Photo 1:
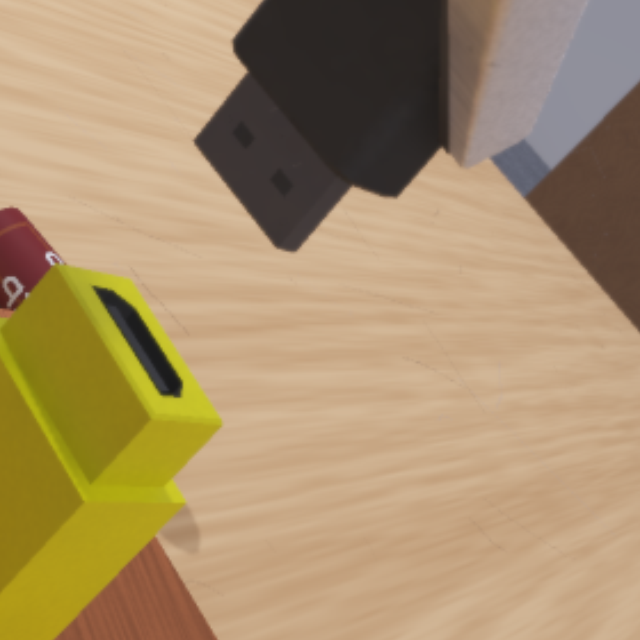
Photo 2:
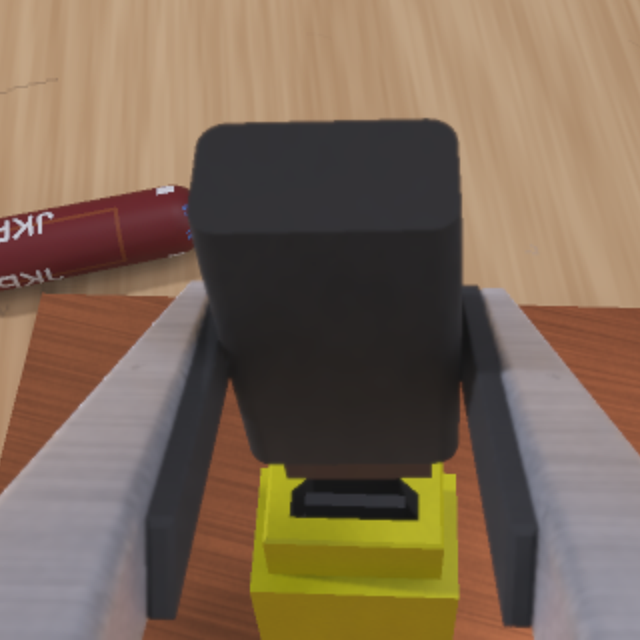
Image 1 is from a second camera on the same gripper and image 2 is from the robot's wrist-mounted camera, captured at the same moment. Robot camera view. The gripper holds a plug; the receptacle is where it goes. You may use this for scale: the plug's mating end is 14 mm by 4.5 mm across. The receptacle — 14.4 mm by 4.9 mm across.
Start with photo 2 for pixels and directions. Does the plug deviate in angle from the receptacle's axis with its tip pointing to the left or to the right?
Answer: Right
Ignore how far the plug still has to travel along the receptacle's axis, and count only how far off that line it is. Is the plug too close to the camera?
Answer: Yes.
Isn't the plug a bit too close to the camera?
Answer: Yes
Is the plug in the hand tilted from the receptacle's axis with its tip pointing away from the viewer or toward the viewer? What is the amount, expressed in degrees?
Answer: Toward, 0.1°
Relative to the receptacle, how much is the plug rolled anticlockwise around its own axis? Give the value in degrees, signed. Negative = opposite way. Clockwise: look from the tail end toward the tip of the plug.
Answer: 1.2
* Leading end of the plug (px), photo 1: (248, 199)
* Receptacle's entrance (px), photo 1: (142, 342)
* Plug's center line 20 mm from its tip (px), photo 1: (392, 24)
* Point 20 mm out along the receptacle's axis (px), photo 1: (272, 195)
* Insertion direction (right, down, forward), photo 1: [-0.68, 0.64, 0.36]
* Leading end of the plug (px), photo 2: (359, 457)
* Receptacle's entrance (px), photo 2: (354, 497)
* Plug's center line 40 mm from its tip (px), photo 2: (331, 225)
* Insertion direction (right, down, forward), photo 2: [0.01, 0.69, 0.73]
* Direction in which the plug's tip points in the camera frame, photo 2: [0.05, 0.69, 0.73]
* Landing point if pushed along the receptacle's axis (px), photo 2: (362, 531)
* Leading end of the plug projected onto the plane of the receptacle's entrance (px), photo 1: (120, 345)
